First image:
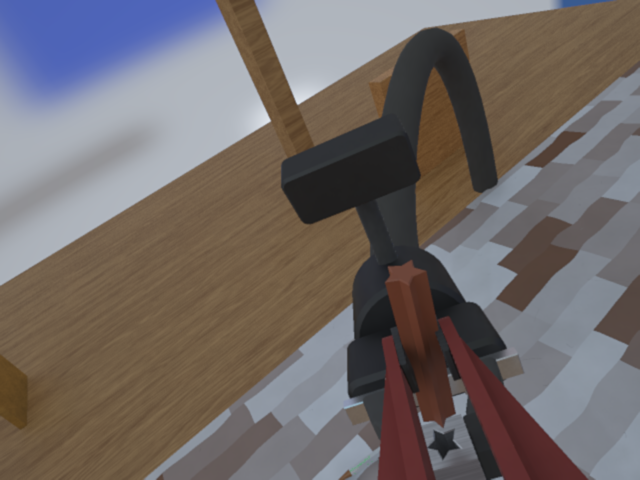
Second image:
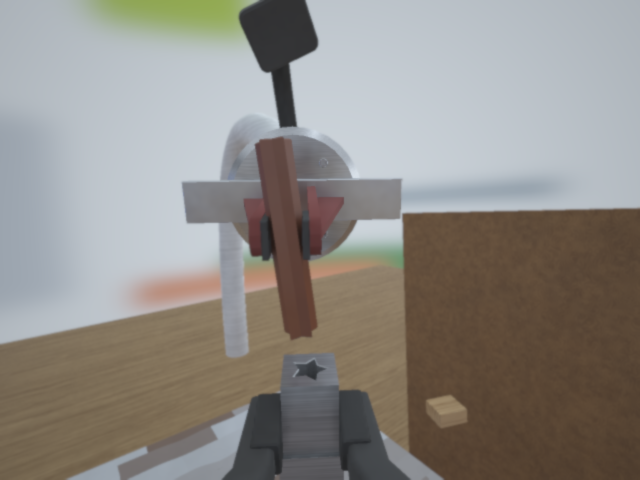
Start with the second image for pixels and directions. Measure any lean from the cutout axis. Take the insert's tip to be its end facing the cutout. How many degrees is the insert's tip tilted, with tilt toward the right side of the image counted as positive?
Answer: 6.5°

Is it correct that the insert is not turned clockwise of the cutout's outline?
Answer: Yes

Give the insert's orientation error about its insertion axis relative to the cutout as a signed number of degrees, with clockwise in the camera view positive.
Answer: -19.6°

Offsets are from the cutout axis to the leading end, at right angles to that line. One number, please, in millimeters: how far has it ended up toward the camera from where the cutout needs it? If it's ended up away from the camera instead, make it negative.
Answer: +1 mm

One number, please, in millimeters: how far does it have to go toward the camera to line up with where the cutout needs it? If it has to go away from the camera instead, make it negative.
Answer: -1 mm

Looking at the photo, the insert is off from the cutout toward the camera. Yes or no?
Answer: Yes

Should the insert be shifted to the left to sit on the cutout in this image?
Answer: No

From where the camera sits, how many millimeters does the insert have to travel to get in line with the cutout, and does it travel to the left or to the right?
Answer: 2 mm, to the right

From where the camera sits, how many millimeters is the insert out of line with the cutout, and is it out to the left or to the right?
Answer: 2 mm, to the left

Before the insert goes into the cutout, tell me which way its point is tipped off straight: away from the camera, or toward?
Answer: Toward

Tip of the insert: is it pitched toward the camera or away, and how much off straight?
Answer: Toward, 3.3°

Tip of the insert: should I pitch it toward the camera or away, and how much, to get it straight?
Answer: Away, 3.3°
